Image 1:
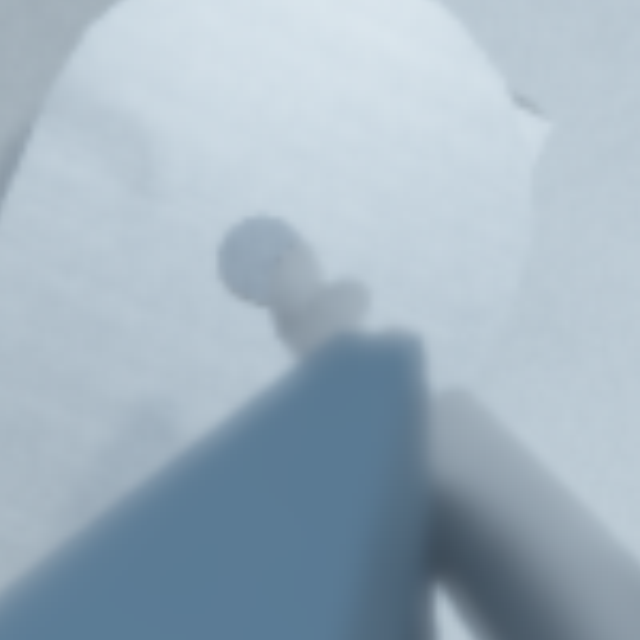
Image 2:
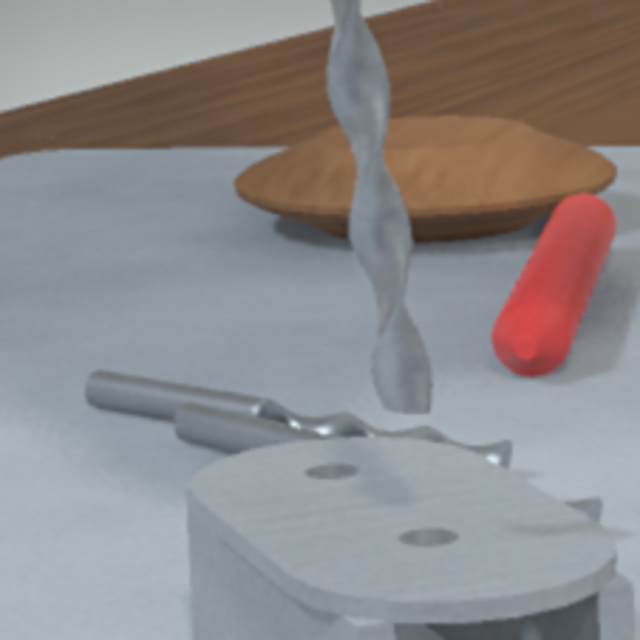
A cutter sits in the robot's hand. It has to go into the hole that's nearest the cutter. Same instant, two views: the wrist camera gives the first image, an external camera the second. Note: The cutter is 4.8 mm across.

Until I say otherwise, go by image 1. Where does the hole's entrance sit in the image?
(263, 261)
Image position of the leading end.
(303, 288)
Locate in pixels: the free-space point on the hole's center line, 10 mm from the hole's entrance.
(256, 292)
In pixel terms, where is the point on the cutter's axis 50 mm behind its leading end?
(541, 585)
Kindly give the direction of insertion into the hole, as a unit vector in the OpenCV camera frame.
[-0.10, -0.27, 0.96]
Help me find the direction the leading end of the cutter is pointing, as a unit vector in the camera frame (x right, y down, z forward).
[-0.25, -0.26, 0.93]
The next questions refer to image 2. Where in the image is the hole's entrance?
(428, 537)
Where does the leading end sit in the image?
(406, 408)
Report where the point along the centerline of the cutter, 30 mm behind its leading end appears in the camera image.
(352, 46)
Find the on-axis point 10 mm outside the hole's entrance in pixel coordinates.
(424, 417)
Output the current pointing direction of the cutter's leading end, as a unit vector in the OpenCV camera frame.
[0.14, 0.95, 0.26]
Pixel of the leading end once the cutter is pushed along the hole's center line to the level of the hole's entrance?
(412, 545)
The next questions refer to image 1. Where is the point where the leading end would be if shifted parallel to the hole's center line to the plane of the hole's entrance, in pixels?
(307, 253)
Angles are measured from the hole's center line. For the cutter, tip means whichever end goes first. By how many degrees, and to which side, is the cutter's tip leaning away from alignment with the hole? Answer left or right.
8.7 degrees, left
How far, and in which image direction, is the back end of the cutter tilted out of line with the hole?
8.7° to the right
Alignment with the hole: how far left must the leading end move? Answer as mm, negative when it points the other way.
2.4
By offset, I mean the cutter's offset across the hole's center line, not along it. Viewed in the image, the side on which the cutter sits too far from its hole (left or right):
Right
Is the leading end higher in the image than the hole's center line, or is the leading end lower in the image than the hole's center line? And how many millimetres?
Higher, 0.4 mm
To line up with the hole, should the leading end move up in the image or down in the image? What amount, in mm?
Down, 0.4 mm
